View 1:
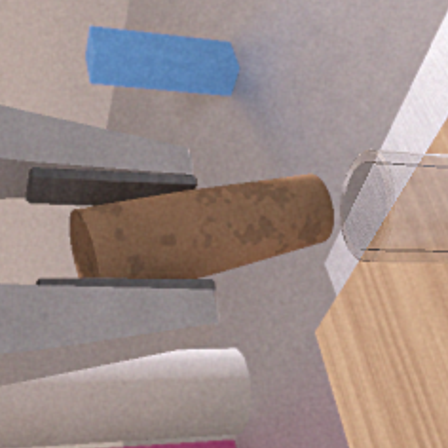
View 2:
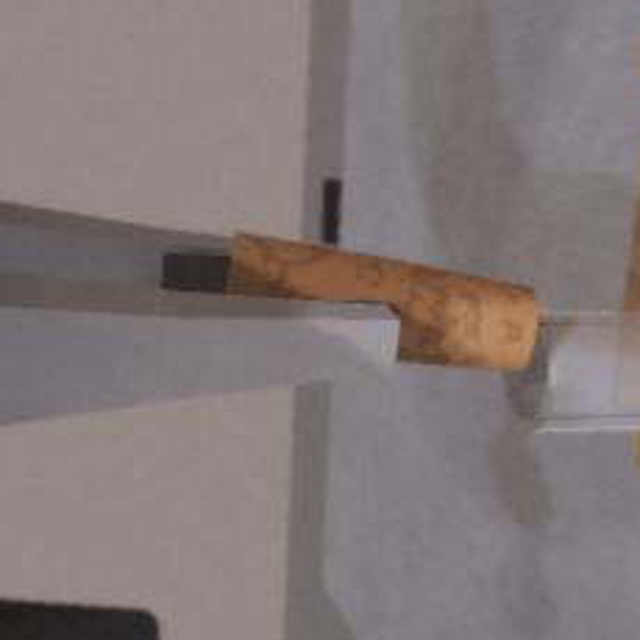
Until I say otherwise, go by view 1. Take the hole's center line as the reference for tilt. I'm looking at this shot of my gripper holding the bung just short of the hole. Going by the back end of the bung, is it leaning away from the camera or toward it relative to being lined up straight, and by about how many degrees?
Toward the camera, 5°
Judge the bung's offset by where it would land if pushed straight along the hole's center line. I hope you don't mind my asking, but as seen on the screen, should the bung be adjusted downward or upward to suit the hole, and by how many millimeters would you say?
Upward, 0.6 mm
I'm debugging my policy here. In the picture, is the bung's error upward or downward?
Downward
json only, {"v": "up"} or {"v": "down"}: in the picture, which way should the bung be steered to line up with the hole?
{"v": "up"}
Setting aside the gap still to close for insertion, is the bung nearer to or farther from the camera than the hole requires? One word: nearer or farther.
farther
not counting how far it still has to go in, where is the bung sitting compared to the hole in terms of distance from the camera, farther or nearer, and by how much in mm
farther, 8.9 mm
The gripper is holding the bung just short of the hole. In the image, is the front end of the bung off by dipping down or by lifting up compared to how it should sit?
up
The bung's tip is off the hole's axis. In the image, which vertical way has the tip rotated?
Up
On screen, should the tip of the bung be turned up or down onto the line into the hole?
down
